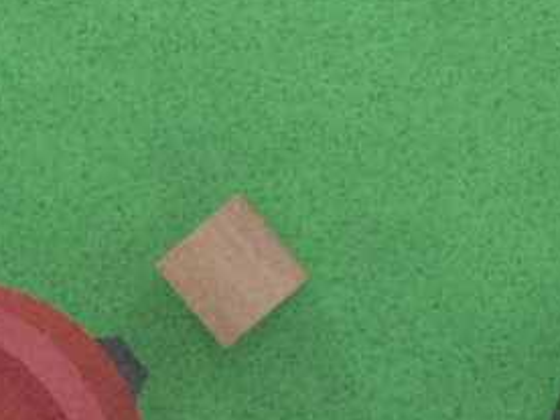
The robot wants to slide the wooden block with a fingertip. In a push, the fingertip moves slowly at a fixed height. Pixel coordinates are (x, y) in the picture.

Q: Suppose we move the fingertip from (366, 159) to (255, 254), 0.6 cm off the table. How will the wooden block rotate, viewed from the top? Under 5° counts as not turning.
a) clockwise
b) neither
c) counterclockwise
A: b
